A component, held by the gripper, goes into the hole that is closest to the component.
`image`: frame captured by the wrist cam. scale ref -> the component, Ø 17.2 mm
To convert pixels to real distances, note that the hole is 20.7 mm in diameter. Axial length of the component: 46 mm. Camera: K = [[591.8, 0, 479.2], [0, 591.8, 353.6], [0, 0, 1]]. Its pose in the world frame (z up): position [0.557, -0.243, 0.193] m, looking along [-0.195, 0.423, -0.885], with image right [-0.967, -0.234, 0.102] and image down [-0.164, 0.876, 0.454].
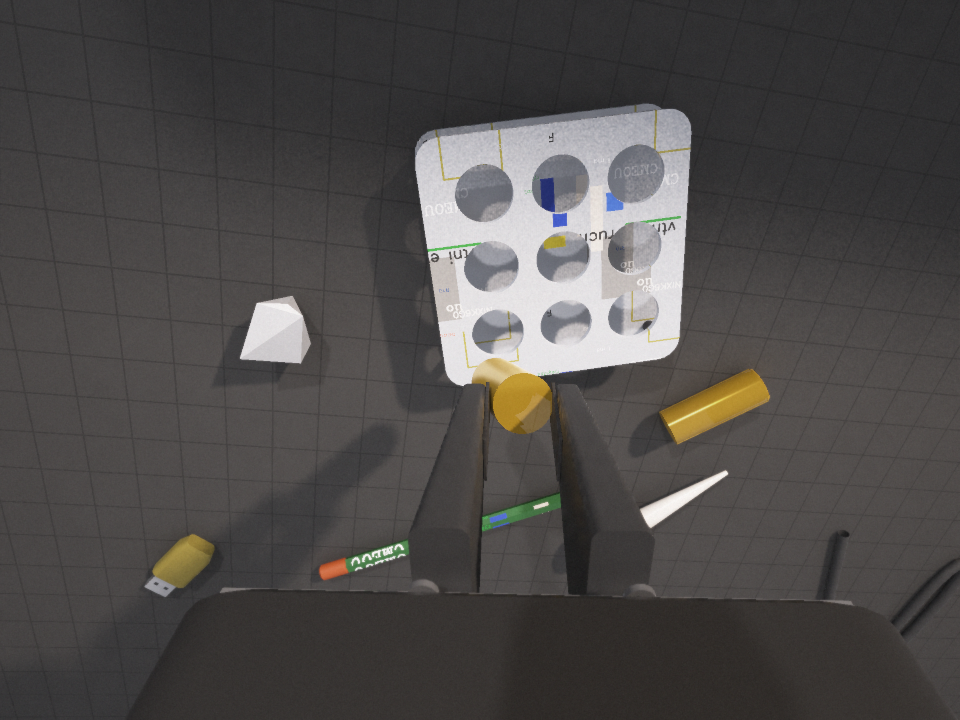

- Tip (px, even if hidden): [495, 381]
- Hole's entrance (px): [498, 333]
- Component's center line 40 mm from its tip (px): [518, 399]
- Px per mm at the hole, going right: 2.5
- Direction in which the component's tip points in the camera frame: [-0.14, -0.09, 0.99]
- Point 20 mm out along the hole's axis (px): [505, 356]
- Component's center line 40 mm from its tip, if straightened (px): [512, 448]
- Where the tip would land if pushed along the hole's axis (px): [486, 346]
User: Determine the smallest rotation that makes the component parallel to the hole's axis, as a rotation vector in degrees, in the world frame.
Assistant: [-22, -2, 0]
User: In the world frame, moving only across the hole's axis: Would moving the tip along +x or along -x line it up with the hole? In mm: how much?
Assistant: -x, 3 mm
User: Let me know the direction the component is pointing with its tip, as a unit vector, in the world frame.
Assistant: [-0.04, 0.37, -0.93]
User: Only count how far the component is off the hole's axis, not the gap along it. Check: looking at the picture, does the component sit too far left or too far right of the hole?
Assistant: Too far left
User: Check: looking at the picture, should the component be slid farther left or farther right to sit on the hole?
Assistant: Farther right
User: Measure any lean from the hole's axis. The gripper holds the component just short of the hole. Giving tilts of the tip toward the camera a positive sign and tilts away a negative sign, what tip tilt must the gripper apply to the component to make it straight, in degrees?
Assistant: +20.6°
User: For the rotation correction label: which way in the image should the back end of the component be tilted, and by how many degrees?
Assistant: Left, 8.2°
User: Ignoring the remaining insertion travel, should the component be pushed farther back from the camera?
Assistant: No.
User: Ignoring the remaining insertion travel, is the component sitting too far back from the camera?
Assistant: Yes.
